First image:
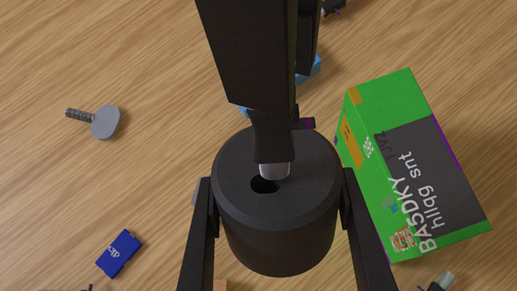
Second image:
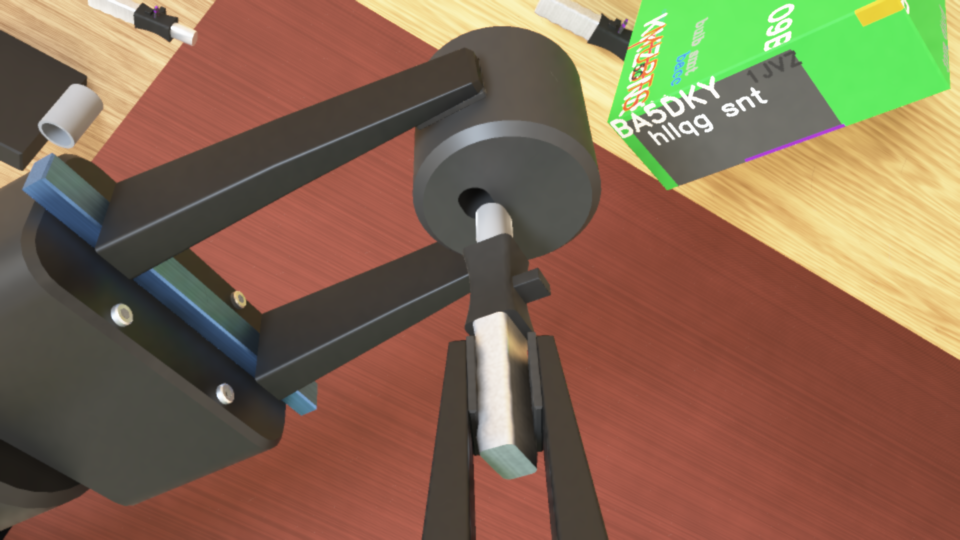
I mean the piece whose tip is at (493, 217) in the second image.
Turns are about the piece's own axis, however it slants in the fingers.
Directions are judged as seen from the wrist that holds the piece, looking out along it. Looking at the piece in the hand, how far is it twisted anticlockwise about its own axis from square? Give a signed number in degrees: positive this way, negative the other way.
23
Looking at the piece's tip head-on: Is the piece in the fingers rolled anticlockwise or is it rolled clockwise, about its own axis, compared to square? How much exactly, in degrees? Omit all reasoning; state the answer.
23 degrees clockwise
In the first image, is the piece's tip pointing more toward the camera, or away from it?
Away
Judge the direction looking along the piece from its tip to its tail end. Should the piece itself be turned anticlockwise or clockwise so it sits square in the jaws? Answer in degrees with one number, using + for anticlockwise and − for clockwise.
23
